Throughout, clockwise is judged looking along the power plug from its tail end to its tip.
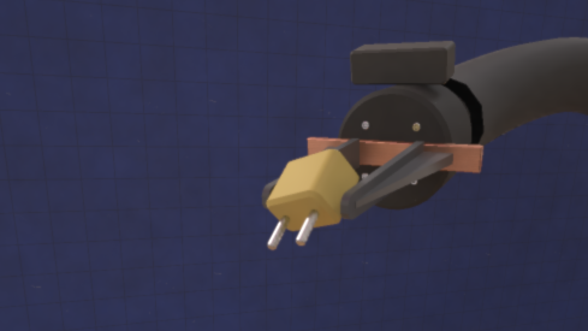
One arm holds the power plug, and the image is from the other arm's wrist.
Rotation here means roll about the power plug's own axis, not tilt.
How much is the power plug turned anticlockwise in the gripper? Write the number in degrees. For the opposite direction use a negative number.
-22.1
